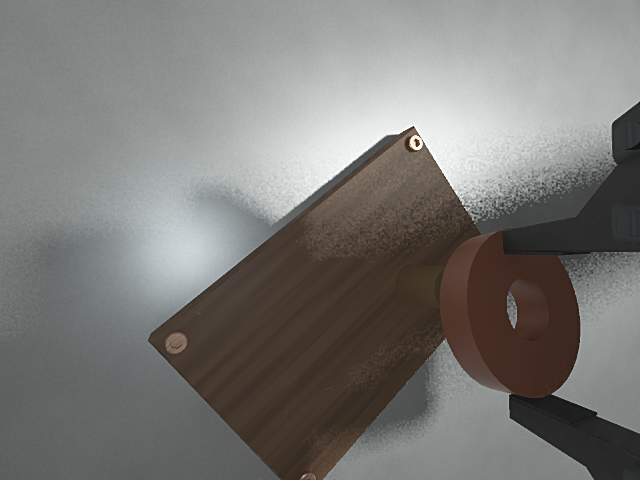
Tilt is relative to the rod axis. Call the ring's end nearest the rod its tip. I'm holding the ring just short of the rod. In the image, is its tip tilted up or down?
Down

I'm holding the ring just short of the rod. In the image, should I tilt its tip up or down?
Up

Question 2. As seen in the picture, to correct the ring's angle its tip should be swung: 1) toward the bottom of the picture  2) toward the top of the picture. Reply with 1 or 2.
2

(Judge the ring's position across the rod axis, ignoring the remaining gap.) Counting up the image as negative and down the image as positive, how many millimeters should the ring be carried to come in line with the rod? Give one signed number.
-3.6 mm

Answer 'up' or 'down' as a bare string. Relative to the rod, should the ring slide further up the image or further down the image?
up

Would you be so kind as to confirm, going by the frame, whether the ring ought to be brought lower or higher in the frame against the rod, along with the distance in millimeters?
Higher, 3.6 mm

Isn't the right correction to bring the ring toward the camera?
No
